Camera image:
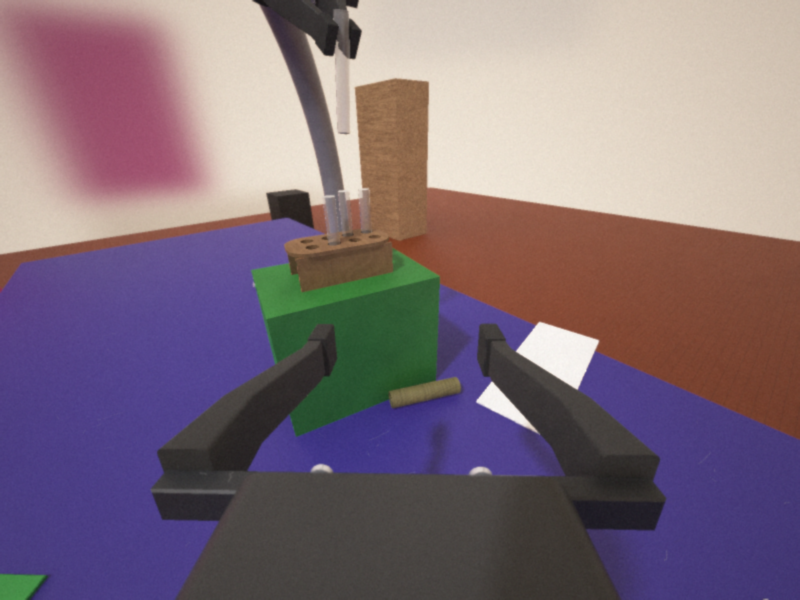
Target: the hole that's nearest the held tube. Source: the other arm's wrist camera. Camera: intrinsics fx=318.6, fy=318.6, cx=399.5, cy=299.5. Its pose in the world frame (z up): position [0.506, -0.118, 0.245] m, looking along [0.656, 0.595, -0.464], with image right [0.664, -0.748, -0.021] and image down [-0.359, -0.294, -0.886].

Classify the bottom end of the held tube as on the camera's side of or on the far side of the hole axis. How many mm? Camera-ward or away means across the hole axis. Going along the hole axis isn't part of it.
Hard to tell from this view: somewhere between 6 mm to the camera's side and 8 mm to the far side. I'd look again from closer, or from another side.
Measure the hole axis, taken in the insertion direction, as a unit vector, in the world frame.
[0.00, 0.00, -1.00]
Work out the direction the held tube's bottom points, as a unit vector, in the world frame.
[0.03, 0.15, -0.99]
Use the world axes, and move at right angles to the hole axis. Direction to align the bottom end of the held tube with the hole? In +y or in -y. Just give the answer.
-y
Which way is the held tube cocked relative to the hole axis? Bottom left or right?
Left
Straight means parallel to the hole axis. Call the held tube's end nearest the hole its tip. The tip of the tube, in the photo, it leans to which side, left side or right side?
left
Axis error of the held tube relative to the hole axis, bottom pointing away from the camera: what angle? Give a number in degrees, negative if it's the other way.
8
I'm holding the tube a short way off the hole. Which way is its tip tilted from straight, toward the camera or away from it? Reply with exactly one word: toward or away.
away
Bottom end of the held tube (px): (343, 133)
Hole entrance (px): (355, 239)
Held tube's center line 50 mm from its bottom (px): (342, 54)
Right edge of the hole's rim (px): (361, 239)
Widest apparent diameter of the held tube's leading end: 12 px
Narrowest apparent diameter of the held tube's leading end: 2 px
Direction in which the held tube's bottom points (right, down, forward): [-0.08, 0.82, 0.57]
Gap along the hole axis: 86 mm
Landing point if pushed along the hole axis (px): (353, 239)
